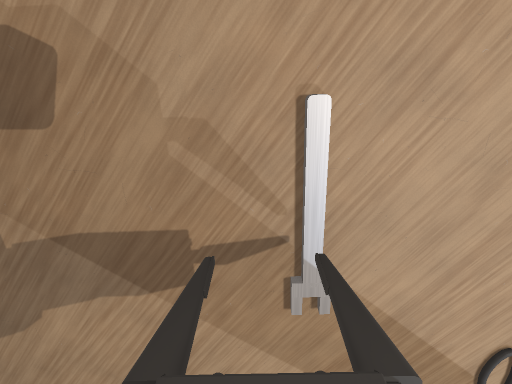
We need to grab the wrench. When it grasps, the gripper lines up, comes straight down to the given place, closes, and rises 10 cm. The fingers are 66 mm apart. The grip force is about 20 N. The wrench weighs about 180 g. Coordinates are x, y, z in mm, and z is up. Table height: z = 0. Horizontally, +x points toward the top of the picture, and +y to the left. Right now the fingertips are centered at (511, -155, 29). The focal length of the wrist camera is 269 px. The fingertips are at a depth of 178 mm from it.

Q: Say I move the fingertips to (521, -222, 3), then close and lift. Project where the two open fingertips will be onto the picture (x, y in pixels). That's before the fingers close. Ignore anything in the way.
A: (310, 227) and (401, 224)

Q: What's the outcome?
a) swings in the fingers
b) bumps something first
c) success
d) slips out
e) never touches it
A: b

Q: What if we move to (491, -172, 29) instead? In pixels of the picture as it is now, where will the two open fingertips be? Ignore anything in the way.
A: (240, 283) and (336, 280)
